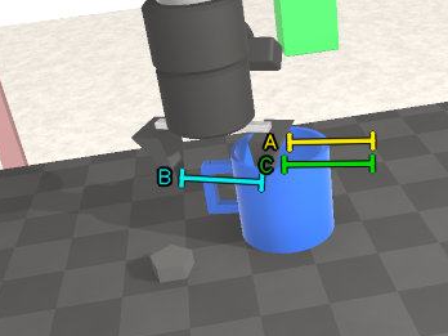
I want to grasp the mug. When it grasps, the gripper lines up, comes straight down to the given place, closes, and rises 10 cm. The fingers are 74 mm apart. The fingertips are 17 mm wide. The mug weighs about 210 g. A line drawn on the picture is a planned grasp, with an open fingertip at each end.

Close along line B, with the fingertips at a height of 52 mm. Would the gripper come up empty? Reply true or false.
false
